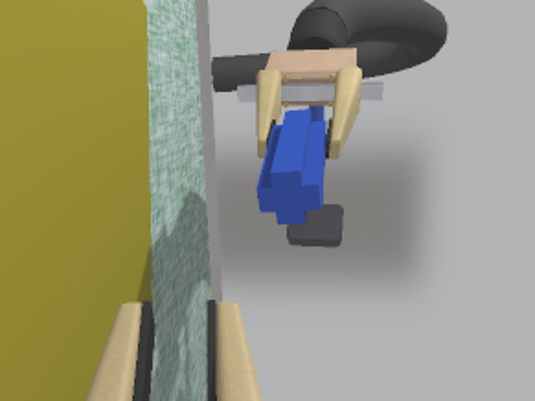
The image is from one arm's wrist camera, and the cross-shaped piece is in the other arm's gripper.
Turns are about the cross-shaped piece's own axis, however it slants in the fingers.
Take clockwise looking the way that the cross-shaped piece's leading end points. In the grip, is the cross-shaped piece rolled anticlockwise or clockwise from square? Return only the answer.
Clockwise
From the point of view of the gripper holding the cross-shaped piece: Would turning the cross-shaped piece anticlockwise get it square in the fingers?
Yes
